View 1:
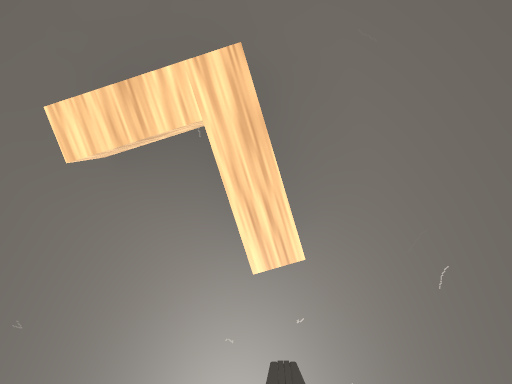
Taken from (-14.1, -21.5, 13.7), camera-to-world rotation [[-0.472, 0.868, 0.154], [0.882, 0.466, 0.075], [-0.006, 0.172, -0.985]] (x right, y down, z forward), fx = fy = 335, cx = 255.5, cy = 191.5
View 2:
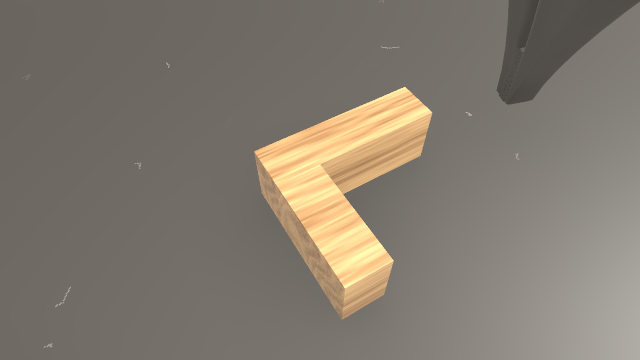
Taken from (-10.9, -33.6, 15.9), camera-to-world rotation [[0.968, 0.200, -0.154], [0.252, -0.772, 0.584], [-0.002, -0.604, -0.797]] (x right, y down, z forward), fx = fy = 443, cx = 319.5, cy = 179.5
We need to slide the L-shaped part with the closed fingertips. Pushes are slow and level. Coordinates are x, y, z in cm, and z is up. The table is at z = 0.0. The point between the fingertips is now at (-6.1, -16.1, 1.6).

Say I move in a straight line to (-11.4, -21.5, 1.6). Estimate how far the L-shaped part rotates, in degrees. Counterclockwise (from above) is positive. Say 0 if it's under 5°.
0

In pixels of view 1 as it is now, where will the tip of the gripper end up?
(223, 198)

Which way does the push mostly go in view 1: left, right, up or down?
up

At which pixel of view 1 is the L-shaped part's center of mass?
(206, 144)
